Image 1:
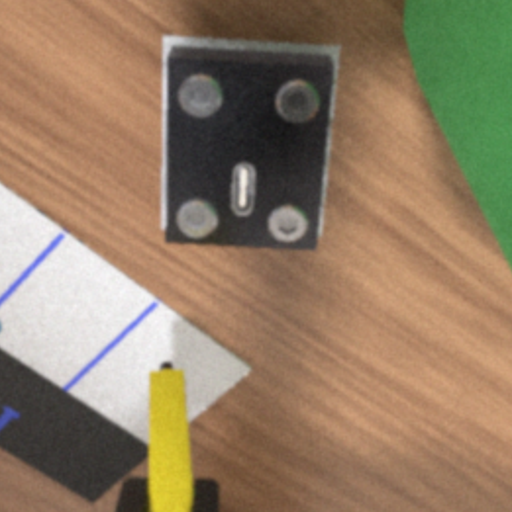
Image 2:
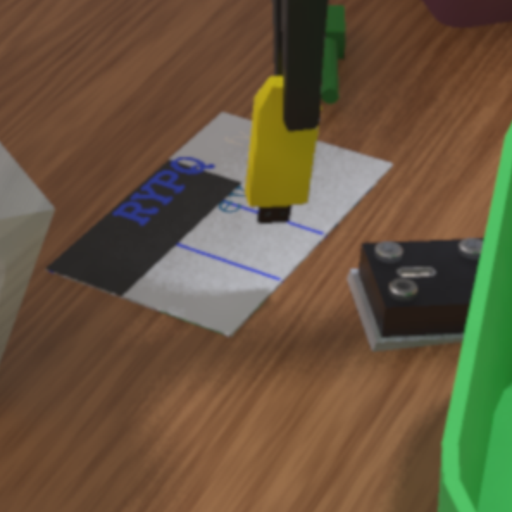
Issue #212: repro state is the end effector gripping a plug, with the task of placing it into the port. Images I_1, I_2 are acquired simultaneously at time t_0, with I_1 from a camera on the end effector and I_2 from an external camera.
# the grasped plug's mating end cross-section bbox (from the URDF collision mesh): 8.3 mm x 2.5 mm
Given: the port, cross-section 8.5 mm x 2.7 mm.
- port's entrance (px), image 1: x=243, y=189
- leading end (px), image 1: x=166, y=379
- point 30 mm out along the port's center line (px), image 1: x=239, y=269
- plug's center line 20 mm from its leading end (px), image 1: x=169, y=453
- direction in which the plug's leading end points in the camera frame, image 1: [-0.13, -0.45, 0.88]
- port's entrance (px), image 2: x=416, y=272
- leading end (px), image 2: x=273, y=220
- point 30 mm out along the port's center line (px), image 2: x=431, y=167
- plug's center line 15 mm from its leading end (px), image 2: x=279, y=172
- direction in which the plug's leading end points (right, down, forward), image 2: [-0.09, 0.77, 0.64]
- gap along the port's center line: 8.3 mm
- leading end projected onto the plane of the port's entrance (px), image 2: x=270, y=249
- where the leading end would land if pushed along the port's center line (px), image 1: x=170, y=354
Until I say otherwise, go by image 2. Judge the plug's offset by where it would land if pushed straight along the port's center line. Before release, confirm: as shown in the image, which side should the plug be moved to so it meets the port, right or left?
Right
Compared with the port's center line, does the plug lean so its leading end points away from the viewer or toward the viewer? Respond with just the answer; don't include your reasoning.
away
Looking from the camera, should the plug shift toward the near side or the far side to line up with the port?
Near side
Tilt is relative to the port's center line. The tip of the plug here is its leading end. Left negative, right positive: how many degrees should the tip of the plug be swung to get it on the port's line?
2°
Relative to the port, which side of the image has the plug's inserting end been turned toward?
Left
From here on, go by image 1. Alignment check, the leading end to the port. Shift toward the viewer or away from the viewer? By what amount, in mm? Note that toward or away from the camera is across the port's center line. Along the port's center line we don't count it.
34.4 mm toward
